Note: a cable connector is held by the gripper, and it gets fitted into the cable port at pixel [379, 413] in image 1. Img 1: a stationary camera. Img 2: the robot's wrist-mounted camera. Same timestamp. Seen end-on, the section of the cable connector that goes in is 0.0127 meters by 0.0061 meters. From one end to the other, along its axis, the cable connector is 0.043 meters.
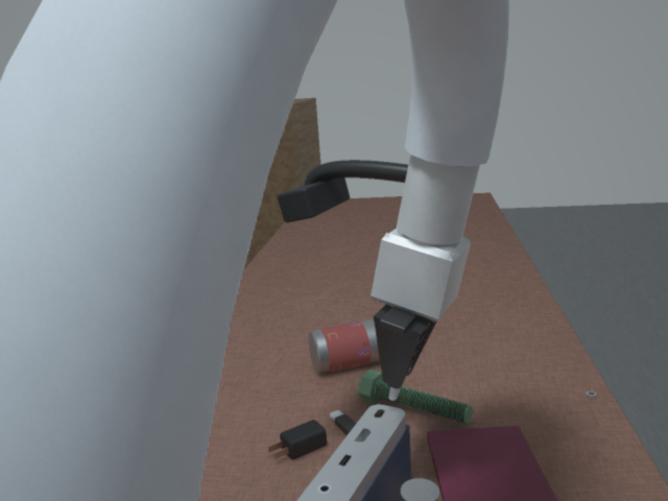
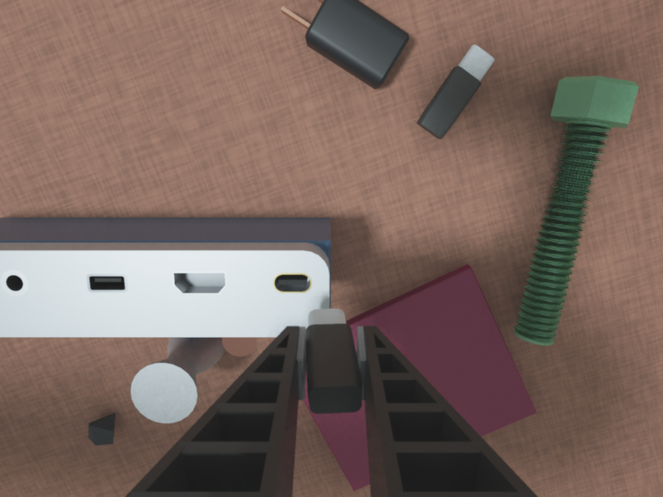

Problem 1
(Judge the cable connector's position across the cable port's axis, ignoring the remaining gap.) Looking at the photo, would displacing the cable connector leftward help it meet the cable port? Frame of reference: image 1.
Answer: Yes
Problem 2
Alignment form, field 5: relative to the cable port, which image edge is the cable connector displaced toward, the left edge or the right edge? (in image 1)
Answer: Right edge
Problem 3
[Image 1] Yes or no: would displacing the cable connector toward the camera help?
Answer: Yes
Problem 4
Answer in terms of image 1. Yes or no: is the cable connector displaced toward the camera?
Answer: No
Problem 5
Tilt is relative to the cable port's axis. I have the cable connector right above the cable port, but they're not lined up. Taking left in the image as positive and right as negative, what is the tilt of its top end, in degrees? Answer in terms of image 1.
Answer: -11°
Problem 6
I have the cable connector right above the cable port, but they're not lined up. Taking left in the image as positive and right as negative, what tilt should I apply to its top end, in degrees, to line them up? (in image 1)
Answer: 11°
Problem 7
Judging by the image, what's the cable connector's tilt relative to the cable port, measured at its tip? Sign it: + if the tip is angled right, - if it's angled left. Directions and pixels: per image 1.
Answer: -11°
